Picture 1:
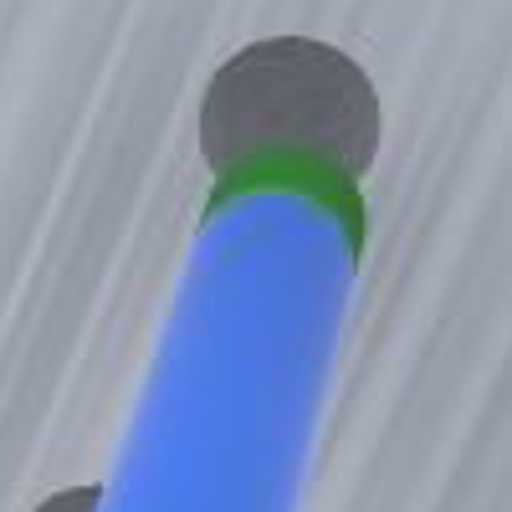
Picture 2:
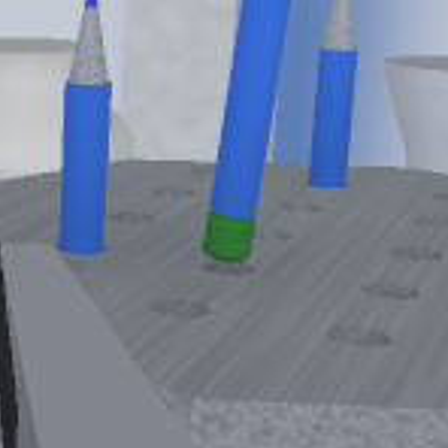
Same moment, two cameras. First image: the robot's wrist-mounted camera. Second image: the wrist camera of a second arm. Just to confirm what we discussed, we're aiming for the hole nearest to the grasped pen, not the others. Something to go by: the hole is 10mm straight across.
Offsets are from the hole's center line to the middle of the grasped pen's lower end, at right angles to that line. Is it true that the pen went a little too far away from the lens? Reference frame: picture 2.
Yes
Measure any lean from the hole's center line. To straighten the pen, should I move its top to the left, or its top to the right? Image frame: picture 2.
Top to the left
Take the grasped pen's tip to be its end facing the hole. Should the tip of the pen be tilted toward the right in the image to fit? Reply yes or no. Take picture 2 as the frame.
yes
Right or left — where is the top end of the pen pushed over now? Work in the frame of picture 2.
It is pushed over to the right.
